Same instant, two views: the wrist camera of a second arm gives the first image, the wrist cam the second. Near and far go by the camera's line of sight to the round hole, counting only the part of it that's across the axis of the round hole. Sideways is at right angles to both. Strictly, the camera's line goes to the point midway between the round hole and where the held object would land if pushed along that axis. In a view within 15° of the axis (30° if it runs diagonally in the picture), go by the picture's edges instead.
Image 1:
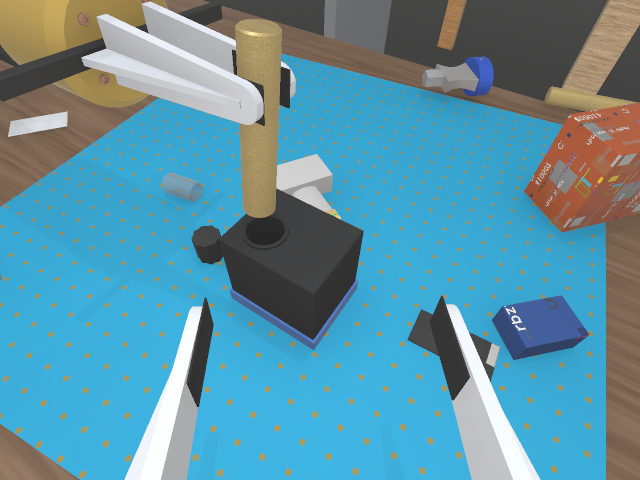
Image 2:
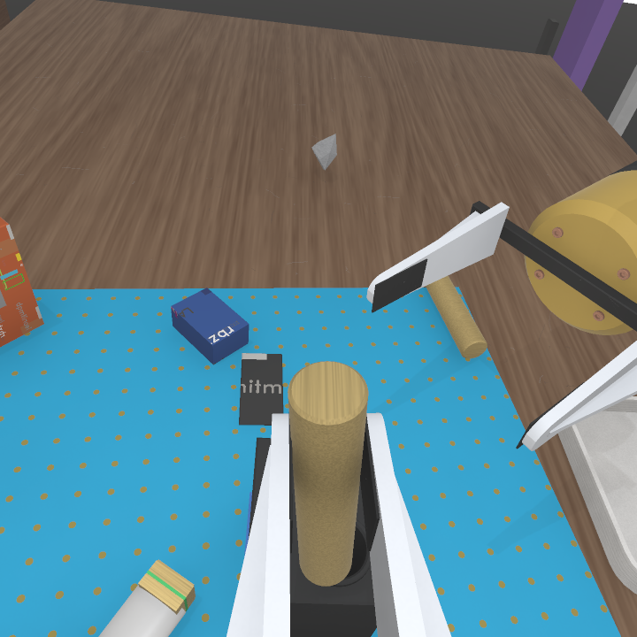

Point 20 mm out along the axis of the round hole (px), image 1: [261, 202]
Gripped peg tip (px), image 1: [259, 208]
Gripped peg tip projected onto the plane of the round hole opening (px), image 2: [322, 567]
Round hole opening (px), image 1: [265, 229]
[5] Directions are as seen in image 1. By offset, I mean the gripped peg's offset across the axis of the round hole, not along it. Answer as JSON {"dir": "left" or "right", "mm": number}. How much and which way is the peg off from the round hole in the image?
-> {"dir": "left", "mm": 1.5}
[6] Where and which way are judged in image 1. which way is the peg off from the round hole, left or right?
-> left
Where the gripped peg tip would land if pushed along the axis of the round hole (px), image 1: [260, 217]
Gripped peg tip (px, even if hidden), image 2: [325, 559]
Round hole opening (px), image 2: [337, 546]
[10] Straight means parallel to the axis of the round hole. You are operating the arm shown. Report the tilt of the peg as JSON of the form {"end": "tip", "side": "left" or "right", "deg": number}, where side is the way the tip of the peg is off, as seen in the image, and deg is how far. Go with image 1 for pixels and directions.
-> {"end": "tip", "side": "left", "deg": 6}
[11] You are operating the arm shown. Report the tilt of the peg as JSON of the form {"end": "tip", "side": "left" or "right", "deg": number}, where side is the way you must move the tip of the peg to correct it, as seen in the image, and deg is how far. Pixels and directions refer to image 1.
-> {"end": "tip", "side": "right", "deg": 6}
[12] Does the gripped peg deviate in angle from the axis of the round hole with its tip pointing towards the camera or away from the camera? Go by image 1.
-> Towards
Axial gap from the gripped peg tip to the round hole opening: 7.3 mm
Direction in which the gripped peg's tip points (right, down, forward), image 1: [-0.11, 0.70, 0.71]
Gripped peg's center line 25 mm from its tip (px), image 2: [326, 525]
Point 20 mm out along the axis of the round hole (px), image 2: [346, 521]
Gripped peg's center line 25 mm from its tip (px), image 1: [259, 169]
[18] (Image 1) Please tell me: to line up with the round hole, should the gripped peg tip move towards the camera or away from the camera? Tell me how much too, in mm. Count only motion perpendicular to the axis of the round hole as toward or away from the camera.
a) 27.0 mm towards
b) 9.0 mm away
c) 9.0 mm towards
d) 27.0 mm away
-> c
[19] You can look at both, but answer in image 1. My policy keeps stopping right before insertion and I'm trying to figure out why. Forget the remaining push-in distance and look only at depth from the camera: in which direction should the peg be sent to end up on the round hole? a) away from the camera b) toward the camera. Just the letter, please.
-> b
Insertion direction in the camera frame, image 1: [-0.02, 0.64, 0.77]
